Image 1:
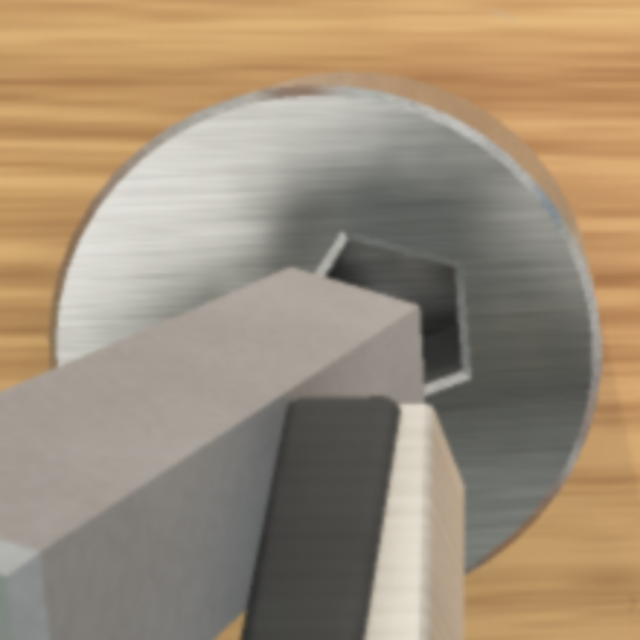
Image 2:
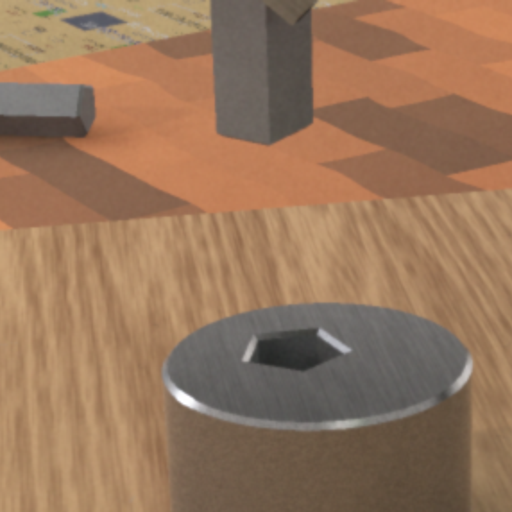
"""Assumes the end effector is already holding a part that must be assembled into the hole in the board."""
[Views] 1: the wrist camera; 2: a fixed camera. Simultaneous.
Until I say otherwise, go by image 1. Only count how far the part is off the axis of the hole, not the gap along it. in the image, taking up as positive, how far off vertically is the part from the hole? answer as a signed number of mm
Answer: +4.6 mm

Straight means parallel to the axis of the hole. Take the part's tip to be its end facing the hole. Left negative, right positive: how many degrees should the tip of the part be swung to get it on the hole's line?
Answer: -10°

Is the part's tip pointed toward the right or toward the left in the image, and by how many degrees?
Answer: Toward the right, 10°

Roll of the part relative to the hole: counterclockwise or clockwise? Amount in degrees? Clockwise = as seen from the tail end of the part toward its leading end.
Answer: clockwise, 1 deg
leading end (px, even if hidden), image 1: (336, 369)
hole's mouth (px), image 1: (383, 325)
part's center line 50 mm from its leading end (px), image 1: (89, 534)
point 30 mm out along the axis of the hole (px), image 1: (357, 381)
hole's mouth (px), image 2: (294, 348)
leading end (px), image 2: (262, 126)
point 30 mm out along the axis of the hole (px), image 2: (289, 205)
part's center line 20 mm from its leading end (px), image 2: (259, 27)
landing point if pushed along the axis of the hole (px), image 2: (271, 350)
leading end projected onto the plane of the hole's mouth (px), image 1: (381, 285)
